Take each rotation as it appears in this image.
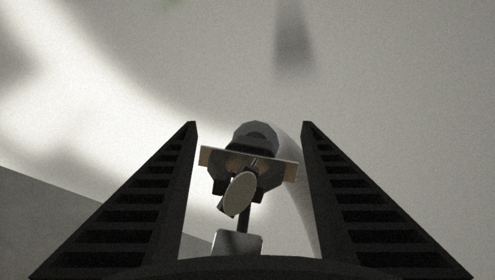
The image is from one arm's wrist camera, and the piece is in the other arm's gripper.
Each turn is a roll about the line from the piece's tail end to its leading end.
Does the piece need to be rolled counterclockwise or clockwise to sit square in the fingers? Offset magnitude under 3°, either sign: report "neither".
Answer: Counterclockwise
